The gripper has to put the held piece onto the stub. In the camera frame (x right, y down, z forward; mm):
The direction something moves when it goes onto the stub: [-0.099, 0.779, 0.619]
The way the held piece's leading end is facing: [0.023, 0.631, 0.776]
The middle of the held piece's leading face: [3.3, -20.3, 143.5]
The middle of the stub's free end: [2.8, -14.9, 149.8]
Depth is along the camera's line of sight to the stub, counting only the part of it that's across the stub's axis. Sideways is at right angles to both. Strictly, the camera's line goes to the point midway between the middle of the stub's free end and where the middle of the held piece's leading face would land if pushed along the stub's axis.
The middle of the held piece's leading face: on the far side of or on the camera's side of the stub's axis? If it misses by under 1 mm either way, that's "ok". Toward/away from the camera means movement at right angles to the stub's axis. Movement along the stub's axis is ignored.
camera's side
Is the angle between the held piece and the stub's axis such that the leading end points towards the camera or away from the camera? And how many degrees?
13° away
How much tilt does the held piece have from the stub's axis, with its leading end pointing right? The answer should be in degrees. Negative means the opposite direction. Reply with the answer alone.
6
